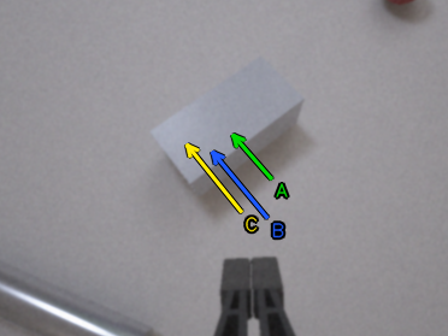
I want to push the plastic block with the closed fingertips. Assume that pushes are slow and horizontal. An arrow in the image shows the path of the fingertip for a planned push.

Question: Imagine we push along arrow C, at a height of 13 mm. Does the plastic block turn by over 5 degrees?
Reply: Yes.

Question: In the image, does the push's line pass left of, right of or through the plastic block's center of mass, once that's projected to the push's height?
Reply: Left of it

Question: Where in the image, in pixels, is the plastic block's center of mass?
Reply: (229, 126)

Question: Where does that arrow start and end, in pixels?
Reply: From (240, 211) to (187, 145)
